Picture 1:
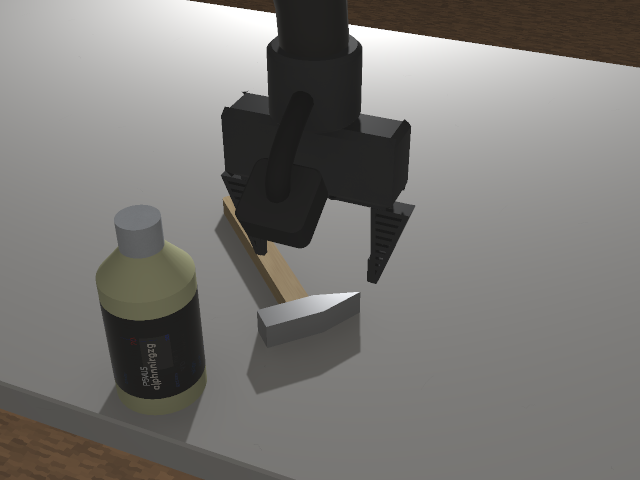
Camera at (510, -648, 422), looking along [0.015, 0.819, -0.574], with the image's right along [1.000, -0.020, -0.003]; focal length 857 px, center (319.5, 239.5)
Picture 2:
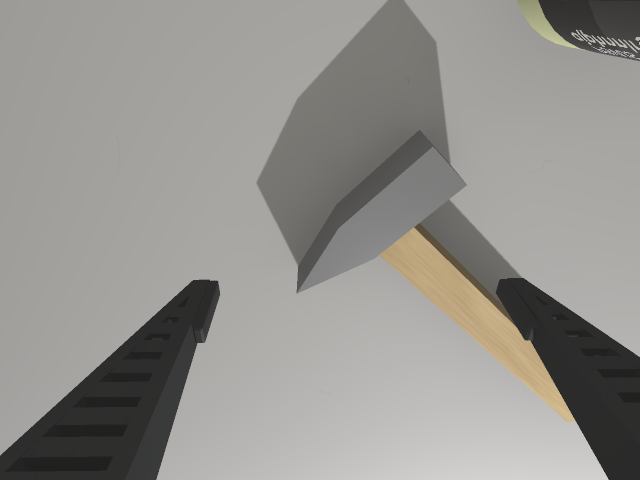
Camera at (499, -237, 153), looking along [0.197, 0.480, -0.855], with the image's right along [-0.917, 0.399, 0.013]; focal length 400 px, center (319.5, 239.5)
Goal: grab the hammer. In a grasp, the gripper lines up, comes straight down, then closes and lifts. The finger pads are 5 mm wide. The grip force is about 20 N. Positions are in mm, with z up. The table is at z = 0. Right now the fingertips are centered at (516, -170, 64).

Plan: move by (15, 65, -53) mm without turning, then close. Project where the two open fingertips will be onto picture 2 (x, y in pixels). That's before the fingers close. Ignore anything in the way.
(284, 327) and (446, 326)

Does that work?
No.

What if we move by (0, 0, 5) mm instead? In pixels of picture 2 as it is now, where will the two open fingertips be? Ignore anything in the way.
(216, 298) and (503, 296)
